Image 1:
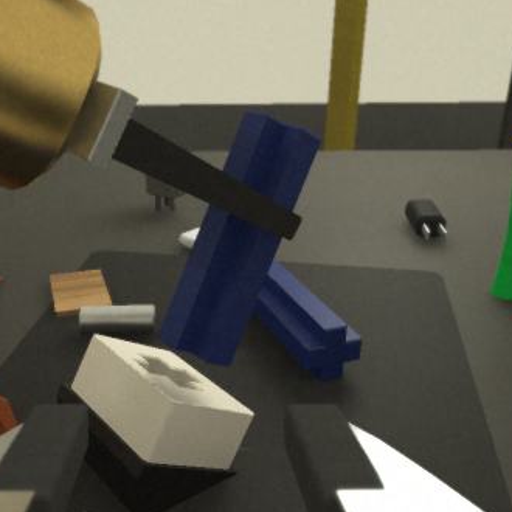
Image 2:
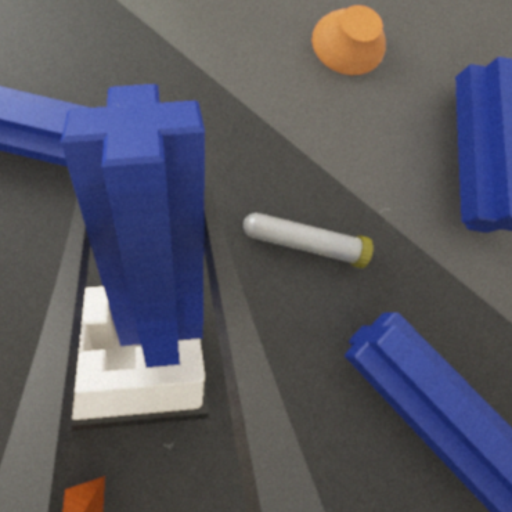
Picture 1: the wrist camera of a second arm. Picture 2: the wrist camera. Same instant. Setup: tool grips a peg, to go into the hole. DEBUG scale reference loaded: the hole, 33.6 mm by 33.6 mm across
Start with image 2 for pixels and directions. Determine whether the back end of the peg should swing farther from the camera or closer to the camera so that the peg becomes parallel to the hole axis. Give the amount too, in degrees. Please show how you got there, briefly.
If it were straight, the peg would be seen about 30° from end-on
It's seen about 29° from end-on
Its back end leans 30 - 29 = 1° closer to the camera, so its tip points farther from the camera
Answer: Farther, 1°
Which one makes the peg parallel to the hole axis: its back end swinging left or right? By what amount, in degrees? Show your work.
Tip at (161, 328)
50 mm back along its center line: (151, 253)
If it were straight, that would be at (156, 249)
The difference has a component of 6.1 px left
At about 3.03 px/mm, that's 6.1 / 3.03 = 2.0 mm
Its back end leans asin(2.0 / 50) = 2° that way, so its tip points right
Answer: Right, 2°
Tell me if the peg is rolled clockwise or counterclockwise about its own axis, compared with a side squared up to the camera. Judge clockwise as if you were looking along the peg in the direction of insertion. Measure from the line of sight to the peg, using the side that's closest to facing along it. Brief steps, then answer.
Across its tip, its midline runs from (123, 332) to (198, 325)
Square to the camera, that would run from (123, 334) to (198, 322)
So it's rolled about 4° clockwise
Answer: Clockwise
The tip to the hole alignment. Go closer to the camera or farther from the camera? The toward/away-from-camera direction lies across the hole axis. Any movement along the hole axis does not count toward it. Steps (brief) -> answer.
Image 2: tip at (161, 328), hole at (120, 333)
Image 1: tip at (193, 351), hole at (169, 371)
Let g be the gap along the axis, d the offset away from image 2's camera, and s the offset to the right in image 2
s ≈ 17.5 mm
In image 2 it looks -2.0 mm out along the axis: 0.51 g + 0.86 d - 0.07 s = -2.0
In image 1 it looks 12.2 mm out along the axis: 0.97 g + 0.18 d - 0.15 s = 12.2
Solving: g = 17.4 mm, d = -11.2 mm
Answer: Farther
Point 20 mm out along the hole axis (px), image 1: (186, 332)
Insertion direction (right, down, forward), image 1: [-0.40, 0.91, 0.12]
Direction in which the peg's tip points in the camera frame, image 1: [-0.36, 0.92, 0.11]
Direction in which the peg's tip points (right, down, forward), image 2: [0.03, 0.71, 0.71]
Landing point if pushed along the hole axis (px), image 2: (162, 349)
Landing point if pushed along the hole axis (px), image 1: (177, 386)
